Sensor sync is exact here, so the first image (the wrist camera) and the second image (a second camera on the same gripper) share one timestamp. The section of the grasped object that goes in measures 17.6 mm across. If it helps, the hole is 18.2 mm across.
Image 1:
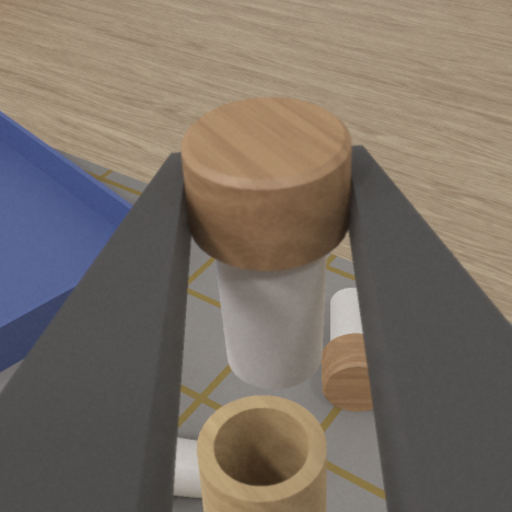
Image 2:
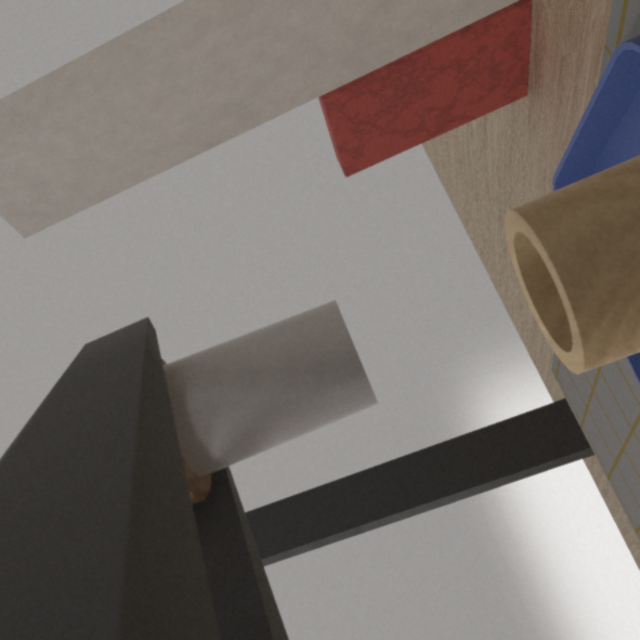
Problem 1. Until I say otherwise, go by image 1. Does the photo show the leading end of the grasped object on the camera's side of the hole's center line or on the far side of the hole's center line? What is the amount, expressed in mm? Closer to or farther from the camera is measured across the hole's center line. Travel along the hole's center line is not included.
Camera's side, 1.8 mm
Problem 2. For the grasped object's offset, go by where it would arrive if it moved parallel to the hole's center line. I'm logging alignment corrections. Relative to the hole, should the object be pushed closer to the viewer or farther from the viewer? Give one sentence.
It should be pushed farther from the viewer.
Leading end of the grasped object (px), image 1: (274, 353)
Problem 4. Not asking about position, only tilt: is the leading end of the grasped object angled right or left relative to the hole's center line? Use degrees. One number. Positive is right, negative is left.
0
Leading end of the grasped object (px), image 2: (357, 351)
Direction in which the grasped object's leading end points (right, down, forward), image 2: [0.89, -0.37, -0.26]
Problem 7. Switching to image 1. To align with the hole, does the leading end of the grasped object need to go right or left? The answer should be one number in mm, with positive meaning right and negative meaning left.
-3.2
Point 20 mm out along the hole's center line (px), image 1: (257, 370)
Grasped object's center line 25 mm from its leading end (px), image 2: (197, 414)
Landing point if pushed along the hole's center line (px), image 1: (278, 452)
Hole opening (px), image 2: (542, 292)
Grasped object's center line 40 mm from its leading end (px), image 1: (266, 156)
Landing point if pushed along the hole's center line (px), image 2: (541, 278)
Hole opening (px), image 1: (261, 445)
